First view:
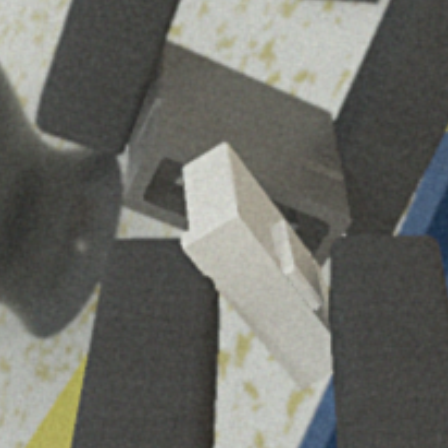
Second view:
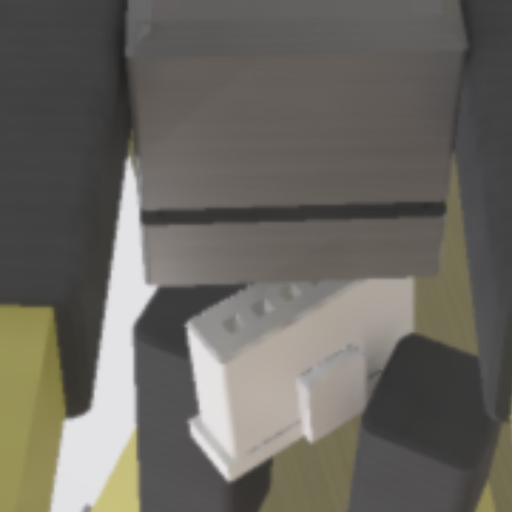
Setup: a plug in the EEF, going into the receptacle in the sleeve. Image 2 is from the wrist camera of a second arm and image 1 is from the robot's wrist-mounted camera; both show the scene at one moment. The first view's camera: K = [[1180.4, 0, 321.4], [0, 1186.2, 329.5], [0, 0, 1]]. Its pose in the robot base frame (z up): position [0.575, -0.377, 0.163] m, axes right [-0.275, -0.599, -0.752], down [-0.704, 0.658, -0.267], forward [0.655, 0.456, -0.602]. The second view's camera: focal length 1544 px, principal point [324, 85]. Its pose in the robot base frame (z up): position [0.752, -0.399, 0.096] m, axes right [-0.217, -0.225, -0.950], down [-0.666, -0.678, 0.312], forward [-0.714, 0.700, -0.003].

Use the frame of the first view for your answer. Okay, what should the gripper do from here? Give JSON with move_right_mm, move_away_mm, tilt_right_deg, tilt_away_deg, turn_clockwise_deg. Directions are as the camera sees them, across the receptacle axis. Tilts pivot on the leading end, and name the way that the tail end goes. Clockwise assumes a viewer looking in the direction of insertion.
{"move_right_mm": -1.6, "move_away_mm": 1.1, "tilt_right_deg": -4, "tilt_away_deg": 0, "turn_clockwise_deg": -32}

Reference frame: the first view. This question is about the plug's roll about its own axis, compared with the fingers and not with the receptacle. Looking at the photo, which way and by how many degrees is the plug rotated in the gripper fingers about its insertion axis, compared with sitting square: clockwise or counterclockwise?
counterclockwise, 31°

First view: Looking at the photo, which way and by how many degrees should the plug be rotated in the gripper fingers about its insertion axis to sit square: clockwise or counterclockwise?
clockwise, 31°
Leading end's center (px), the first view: [255, 220]
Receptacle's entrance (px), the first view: [238, 212]
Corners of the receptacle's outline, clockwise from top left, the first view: [162, 155], [332, 224], [308, 265], [140, 200]
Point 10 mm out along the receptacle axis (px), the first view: [240, 270]
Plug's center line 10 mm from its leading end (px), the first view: [266, 281]
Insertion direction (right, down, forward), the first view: [-0.08, -0.61, 0.79]
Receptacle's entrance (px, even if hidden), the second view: [290, 237]
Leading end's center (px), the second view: [302, 284]
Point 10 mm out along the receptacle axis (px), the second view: [288, 319]
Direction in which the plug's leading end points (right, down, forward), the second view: [-0.04, -0.74, -0.67]
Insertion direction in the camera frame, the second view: [0.03, -0.72, -0.69]
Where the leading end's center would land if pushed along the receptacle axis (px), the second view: [303, 254]
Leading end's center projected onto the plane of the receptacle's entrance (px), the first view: [254, 201]
